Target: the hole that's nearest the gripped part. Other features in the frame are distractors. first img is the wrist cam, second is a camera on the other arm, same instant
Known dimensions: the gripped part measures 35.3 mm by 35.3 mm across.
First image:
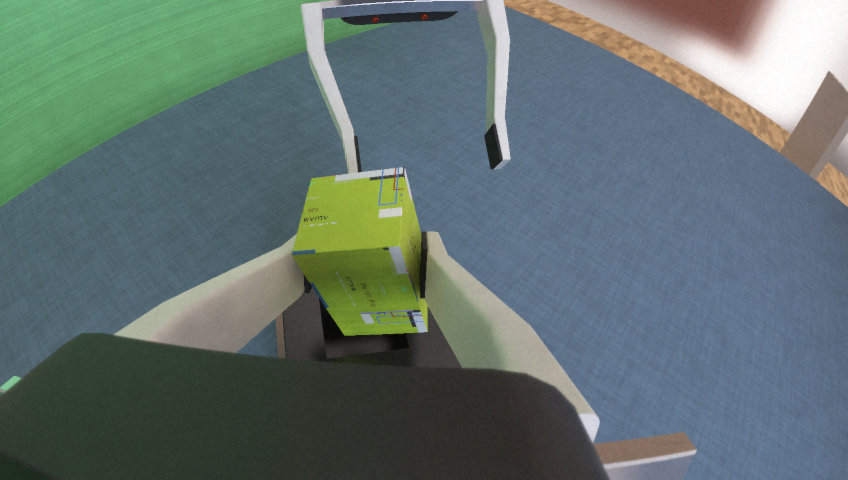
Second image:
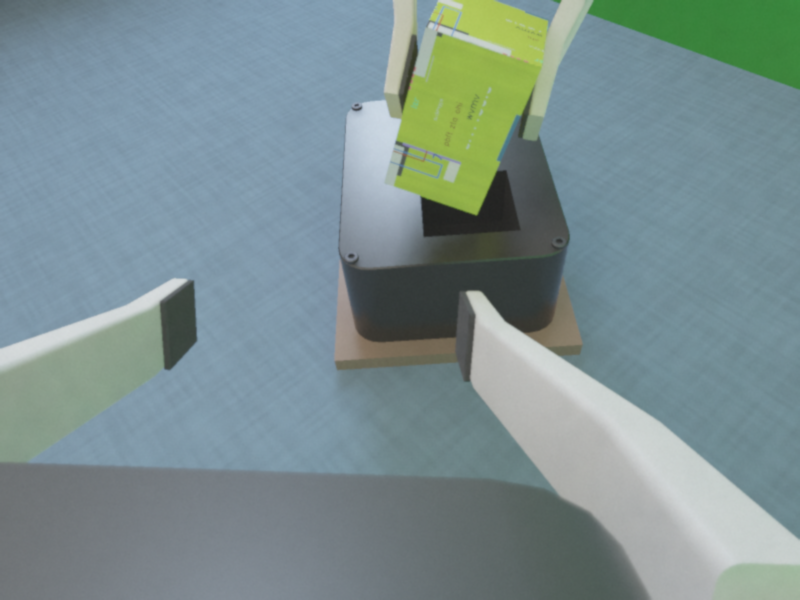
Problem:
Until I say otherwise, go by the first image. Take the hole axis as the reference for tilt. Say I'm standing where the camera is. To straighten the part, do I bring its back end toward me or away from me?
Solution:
Away

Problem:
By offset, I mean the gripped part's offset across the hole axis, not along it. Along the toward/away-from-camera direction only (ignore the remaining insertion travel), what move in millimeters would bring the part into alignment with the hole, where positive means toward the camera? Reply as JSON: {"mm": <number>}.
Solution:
{"mm": 2.2}

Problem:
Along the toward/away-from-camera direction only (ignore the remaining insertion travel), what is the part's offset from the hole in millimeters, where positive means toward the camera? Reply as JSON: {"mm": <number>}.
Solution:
{"mm": -2.2}

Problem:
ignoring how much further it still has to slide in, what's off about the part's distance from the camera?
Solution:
it's too far

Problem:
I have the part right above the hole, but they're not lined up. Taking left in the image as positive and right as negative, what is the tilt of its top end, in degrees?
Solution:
17°

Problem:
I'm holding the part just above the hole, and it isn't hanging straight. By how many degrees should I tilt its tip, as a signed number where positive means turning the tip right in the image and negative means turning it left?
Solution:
-17°

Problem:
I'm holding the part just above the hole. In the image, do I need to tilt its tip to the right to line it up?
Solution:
No

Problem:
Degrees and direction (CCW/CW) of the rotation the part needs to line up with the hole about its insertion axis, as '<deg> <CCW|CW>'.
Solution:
15 CCW

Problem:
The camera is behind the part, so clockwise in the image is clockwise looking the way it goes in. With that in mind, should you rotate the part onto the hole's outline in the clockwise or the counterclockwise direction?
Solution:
Rotate it in the counterclockwise direction.

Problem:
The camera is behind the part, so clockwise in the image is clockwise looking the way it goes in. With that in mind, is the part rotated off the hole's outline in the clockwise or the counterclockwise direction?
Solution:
It's rotated off in the clockwise direction.

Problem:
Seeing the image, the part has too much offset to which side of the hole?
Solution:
The right

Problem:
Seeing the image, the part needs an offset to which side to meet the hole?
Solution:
The left

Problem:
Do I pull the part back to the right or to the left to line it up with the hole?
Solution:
left
